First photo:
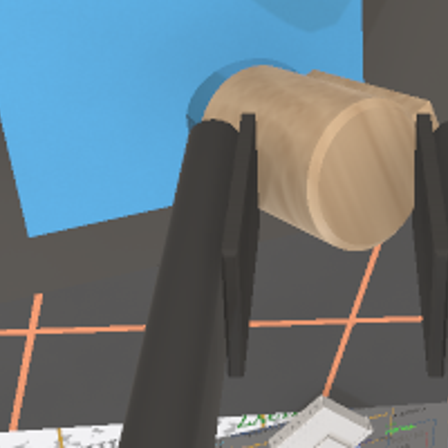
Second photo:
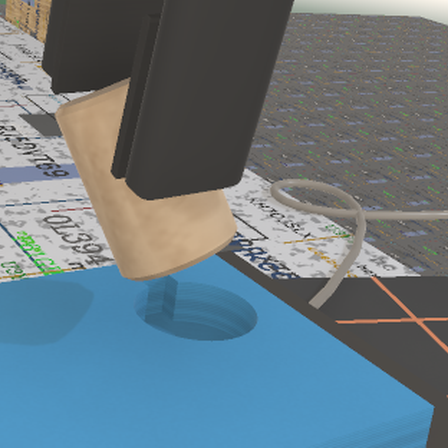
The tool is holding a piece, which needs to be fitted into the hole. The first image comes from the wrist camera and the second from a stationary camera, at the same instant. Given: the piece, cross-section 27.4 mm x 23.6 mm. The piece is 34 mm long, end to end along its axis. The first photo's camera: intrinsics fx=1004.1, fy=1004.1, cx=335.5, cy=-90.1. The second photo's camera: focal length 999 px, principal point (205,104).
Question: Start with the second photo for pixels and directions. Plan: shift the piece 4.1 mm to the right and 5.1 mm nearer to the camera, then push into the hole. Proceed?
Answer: Not yet. That move goes the wrong way. Swing the piece's back end 29.5° to the right and 7.8° nearer to the camera, pivoting on its leading end. Roll it 12.7° clockwise, as seen from its back end. Move the piece 4.1 mm to the right and 5.1 mm further from the camera. Then slide it straight in.
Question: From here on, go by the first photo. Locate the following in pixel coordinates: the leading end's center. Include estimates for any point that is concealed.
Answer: (253,129)
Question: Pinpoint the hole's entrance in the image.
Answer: (249,111)
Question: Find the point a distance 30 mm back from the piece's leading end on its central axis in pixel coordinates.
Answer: (356,169)
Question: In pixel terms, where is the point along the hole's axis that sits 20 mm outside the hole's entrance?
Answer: (271,179)
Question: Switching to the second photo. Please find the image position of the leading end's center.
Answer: (181,255)
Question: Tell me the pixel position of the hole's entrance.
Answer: (195,309)
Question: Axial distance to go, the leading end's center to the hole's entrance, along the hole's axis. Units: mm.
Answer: 13.2 mm
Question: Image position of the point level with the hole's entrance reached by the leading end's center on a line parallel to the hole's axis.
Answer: (172,318)
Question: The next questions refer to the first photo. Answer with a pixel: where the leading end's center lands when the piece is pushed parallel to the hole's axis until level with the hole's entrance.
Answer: (239,86)
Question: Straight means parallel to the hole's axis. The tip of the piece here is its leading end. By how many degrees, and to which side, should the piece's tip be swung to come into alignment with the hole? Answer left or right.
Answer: 26.3 degrees, right
